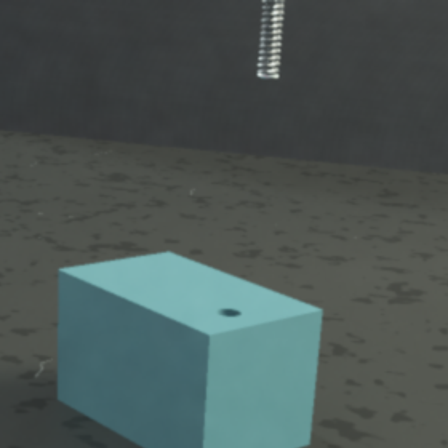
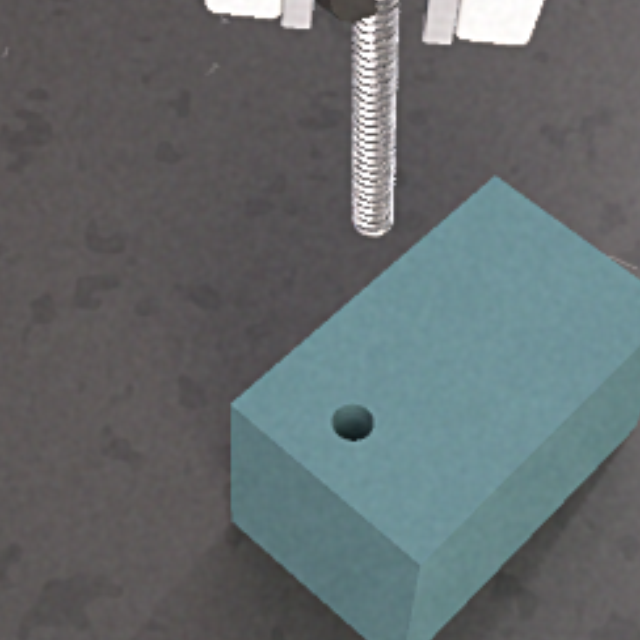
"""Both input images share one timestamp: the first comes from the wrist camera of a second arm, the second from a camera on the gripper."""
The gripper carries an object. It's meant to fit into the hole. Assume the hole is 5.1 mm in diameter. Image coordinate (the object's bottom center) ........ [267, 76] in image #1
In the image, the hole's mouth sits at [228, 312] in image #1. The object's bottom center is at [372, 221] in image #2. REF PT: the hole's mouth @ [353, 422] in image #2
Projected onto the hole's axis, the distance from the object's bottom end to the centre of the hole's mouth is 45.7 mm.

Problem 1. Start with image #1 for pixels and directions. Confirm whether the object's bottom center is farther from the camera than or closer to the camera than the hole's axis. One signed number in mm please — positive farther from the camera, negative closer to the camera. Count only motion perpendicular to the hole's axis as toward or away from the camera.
-0.7

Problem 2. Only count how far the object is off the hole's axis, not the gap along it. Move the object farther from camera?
Yes

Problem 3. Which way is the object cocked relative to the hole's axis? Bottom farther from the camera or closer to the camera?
farther

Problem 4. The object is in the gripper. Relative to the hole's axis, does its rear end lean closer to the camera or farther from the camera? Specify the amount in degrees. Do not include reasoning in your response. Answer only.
closer, 3 degrees

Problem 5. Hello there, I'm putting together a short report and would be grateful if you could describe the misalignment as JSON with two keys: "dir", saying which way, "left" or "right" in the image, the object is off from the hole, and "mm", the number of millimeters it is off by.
{"dir": "right", "mm": 4.3}

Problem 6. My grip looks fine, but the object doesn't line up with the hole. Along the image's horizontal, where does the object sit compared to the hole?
To the right of it.

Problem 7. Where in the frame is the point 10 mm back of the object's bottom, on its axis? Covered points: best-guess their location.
[272, 19]

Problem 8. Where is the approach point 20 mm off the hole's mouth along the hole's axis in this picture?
[235, 212]

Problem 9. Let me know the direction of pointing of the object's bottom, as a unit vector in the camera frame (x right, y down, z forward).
[-0.08, 0.90, 0.43]

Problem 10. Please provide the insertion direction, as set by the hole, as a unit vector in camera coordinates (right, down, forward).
[-0.08, 0.92, 0.38]

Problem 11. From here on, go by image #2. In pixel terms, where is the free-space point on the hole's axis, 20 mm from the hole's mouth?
[362, 330]

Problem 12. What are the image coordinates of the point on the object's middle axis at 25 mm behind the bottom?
[375, 48]

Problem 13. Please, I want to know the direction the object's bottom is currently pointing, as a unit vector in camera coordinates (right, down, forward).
[-0.01, 0.60, 0.80]

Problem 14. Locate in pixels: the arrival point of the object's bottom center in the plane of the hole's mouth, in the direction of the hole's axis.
[349, 454]

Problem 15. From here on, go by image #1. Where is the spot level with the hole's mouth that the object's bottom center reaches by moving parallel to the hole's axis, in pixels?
[250, 315]

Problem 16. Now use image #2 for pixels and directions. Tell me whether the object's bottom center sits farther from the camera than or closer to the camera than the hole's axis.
closer

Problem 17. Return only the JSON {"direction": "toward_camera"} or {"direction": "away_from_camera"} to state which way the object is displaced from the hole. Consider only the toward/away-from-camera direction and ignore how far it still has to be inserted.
{"direction": "toward_camera"}
